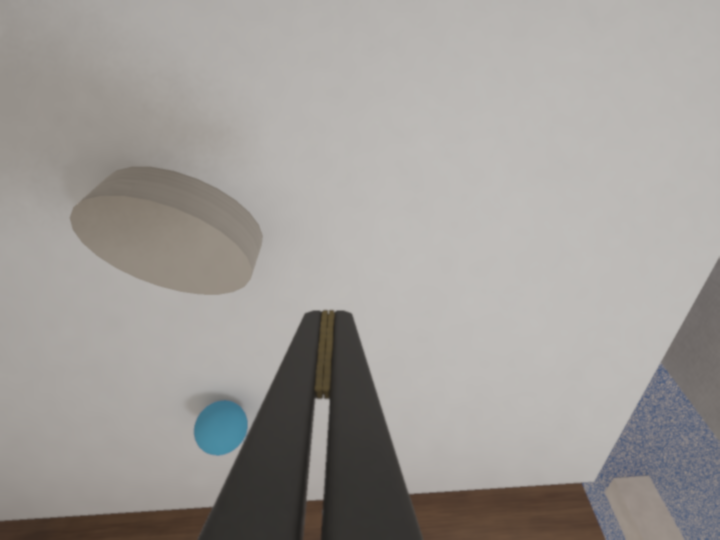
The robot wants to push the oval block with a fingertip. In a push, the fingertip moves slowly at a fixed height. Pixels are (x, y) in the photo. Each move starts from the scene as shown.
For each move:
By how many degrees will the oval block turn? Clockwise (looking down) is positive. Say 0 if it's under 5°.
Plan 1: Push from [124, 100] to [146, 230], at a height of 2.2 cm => -21
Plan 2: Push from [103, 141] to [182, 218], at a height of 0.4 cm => 0
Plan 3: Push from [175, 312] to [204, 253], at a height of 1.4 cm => -21
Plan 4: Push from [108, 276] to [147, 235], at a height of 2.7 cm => 16
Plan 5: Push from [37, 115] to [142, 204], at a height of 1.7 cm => 0
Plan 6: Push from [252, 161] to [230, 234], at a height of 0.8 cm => 27
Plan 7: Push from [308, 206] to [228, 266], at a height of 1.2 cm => 36
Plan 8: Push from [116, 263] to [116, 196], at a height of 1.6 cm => 39
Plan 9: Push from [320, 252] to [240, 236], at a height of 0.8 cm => 0
